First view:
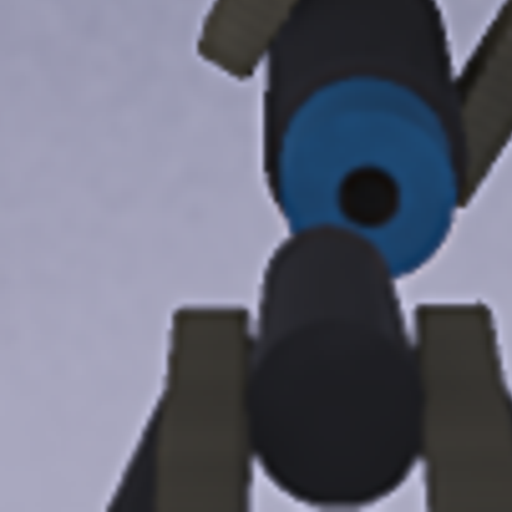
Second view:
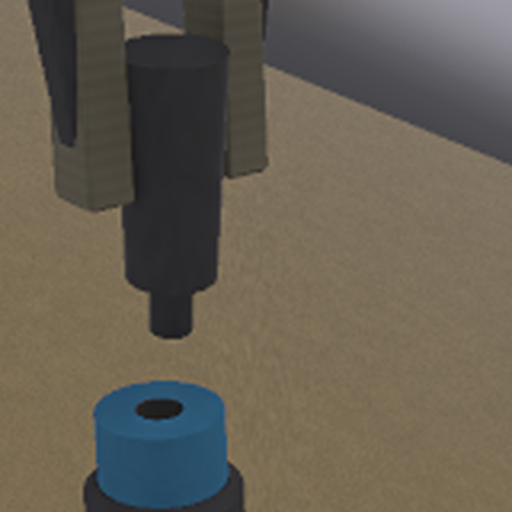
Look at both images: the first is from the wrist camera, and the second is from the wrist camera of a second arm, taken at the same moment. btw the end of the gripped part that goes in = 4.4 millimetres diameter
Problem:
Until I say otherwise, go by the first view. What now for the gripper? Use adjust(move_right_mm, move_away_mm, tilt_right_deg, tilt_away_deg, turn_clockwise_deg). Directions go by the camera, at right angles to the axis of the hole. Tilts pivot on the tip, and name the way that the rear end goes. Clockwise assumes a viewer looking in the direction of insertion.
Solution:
adjust(3.3, -2.2, -1, 7, 0)
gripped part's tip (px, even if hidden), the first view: (326, 265)
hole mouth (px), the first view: (368, 197)
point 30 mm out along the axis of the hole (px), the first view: (384, 388)
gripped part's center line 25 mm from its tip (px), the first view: (334, 390)
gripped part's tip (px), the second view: (170, 329)
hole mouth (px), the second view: (159, 408)
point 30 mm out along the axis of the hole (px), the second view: (141, 111)
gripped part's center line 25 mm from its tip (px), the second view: (171, 91)
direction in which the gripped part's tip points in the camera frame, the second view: [0.01, 0.96, 0.28]
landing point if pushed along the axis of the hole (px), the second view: (174, 391)
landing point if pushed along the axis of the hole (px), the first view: (325, 228)

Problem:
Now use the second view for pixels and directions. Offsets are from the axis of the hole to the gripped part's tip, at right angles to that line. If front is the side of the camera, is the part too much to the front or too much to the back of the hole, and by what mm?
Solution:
Too much to the back, 3.7 mm.

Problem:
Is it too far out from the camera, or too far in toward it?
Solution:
Too far out from the camera, 3.7 mm.

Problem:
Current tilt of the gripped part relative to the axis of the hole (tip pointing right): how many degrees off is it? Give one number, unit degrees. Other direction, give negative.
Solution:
-3.0

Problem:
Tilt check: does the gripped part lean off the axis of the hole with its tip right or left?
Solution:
left
